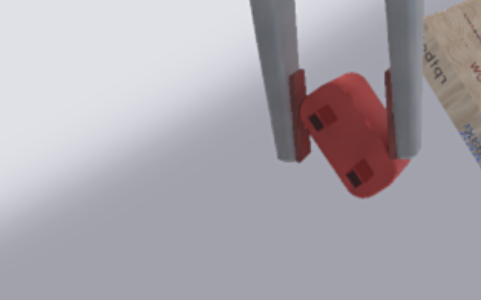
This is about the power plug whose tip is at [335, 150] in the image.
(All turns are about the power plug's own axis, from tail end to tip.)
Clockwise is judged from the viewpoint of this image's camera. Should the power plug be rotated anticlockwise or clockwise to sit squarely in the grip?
Clockwise
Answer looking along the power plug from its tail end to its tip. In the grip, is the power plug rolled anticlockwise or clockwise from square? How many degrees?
Clockwise, 31°
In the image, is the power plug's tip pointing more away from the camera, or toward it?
Toward
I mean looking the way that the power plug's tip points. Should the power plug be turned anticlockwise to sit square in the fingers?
Yes
